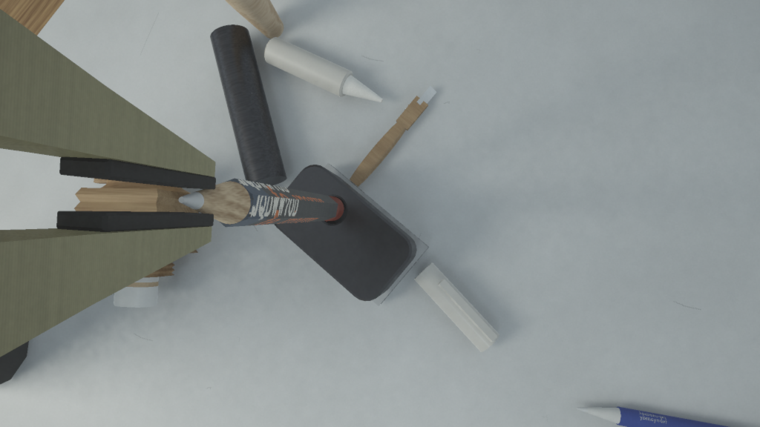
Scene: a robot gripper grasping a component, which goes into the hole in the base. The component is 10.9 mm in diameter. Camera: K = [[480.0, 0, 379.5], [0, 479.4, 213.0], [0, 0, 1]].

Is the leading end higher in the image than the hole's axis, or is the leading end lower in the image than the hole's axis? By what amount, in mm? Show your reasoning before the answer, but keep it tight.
Leading end at (332, 208), hole at (332, 209)
Gap along the axis ≈ 16.0 mm
Pushed straight in, it lands at (340, 211)
Its miss has a component of 1.3 px toward the bottom of the picture
Scale that way ≈ 2.06 px/mm
Offset = 1.3 / 2.06 = 0.6 mm
=> Lower, 0.6 mm
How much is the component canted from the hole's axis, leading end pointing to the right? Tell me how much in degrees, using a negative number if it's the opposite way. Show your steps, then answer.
Leading end at (332, 208)
50 mm back along its center line: (303, 207)
If it were straight, that would be at (297, 197)
The difference has a component of 6.2 px to the right
At about 2.79 px/mm, that's 6.2 / 2.79 = 2.2 mm
Its back end leans asin(2.2 / 50) = 3° that way, so its leading end points to the left
=> -3
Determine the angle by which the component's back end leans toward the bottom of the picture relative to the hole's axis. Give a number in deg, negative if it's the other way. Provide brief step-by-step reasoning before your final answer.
Leading end at (332, 208)
50 mm back along its center line: (303, 207)
If it were straight, that would be at (297, 197)
The difference has a component of 9.4 px toward the bottom of the picture
At about 2.87 px/mm, that's 9.4 / 2.87 = 3.3 mm
Its back end leans asin(3.3 / 50) = 4° that way, so its leading end points toward the top of the picture
=> 4
